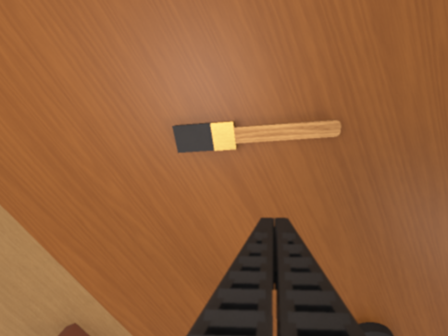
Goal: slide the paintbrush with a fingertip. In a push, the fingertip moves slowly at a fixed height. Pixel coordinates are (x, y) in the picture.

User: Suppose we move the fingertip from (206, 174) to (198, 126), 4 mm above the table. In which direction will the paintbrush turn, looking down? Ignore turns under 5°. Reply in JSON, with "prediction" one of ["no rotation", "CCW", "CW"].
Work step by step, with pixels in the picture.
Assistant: In the picture, it goes mostly up.
The center of mass is at (245, 134).
The push's line passes left of the center of mass.
Pushing up, left of the center of mass, turns it clockwise.
Answer: {"prediction": "CW"}
